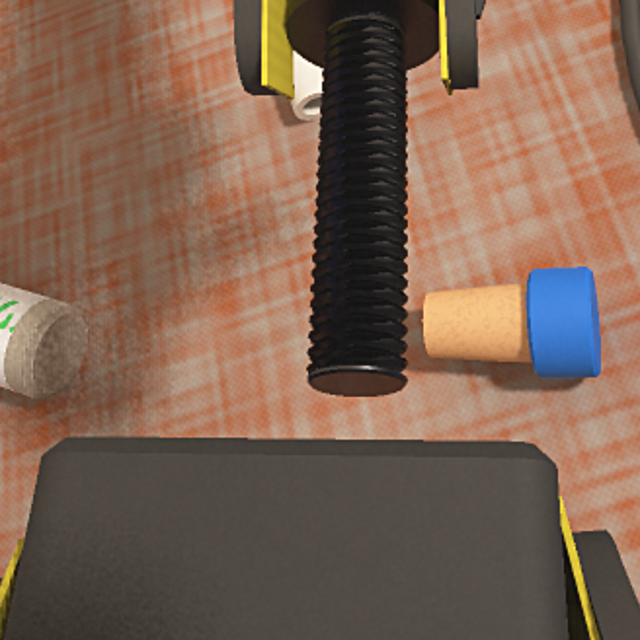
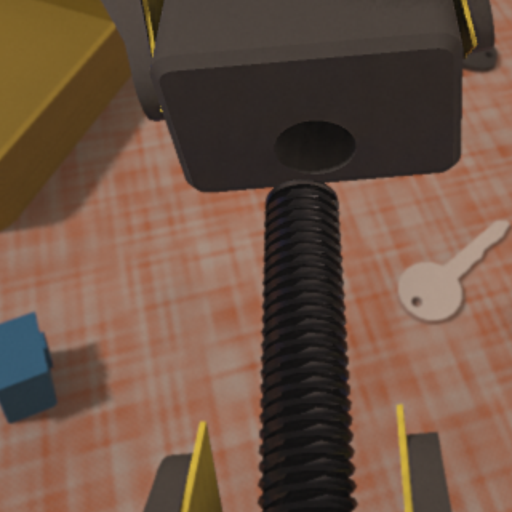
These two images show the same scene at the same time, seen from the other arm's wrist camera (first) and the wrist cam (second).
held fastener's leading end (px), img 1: (356, 385)
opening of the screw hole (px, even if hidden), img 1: (331, 476)
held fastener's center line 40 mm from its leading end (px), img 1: (365, 38)
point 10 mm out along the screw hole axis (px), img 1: (337, 363)
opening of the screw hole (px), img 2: (315, 148)
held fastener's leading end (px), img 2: (301, 199)
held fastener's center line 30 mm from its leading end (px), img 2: (306, 439)
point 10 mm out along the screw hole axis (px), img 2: (316, 208)
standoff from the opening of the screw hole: 8 mm
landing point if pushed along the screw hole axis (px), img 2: (302, 152)
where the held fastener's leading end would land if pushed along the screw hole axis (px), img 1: (353, 477)
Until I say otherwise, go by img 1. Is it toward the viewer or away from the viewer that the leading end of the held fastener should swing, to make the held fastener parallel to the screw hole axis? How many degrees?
away, 1°
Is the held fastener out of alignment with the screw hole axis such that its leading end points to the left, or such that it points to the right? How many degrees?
right, 1°
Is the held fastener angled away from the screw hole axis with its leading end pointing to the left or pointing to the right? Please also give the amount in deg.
right, 1°
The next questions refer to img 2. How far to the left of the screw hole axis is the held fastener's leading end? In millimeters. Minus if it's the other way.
+2
